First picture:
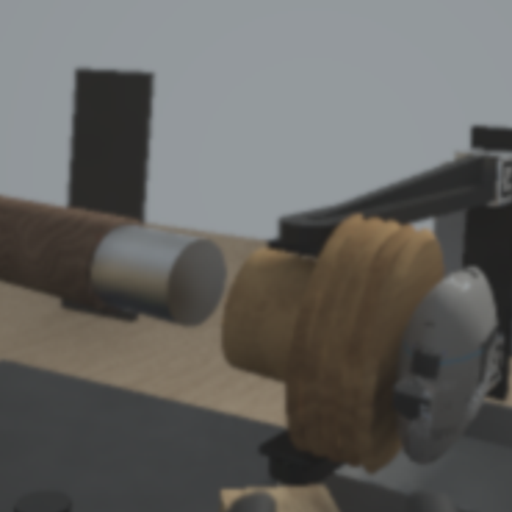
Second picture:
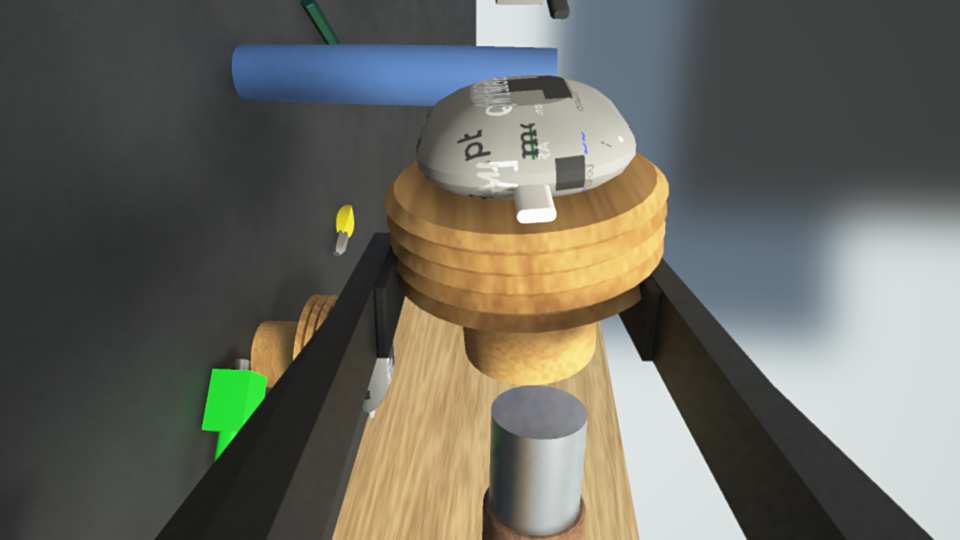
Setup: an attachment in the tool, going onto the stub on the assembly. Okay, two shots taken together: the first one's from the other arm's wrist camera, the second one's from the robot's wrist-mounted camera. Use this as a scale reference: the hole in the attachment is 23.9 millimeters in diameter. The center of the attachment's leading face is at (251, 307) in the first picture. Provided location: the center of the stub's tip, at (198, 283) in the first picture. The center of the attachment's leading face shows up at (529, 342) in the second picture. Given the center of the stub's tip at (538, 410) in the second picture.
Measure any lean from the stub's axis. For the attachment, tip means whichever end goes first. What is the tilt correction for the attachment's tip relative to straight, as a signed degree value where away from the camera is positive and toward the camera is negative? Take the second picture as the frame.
-10.2°

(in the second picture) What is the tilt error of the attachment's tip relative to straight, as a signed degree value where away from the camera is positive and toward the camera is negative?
+10.2°

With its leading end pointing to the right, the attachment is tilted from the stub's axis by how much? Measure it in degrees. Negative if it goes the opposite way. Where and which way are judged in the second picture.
3.8
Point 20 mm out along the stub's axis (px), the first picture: (260, 297)
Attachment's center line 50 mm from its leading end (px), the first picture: (451, 361)
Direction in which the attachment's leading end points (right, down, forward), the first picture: [-0.91, -0.17, 0.38]
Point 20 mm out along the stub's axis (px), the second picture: (543, 335)
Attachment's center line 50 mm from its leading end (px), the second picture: (521, 129)
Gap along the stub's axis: 17.8 mm
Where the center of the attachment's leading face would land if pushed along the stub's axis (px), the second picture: (526, 409)
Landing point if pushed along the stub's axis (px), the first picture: (196, 294)

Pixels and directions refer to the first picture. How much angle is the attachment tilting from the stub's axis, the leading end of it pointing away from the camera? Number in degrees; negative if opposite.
-10.7

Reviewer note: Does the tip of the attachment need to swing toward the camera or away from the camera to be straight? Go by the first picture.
The tip needs to swing 10.7° away from the camera.
